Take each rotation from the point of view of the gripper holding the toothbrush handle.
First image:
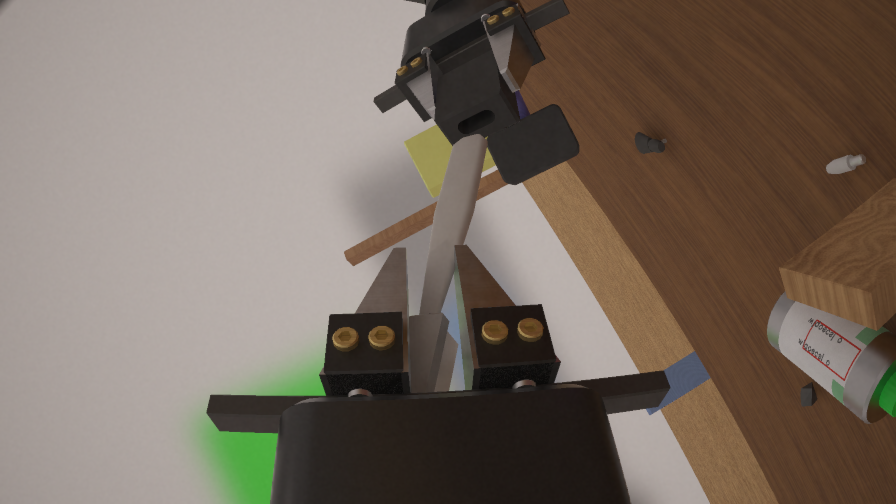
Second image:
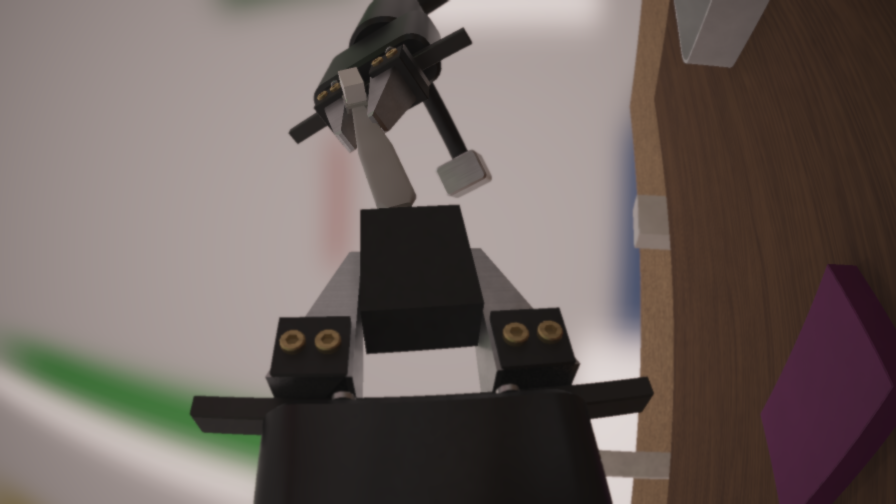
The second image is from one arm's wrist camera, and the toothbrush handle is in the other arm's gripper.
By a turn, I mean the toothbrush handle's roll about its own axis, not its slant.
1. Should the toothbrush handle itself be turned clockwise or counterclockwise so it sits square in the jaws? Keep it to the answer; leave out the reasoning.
Clockwise
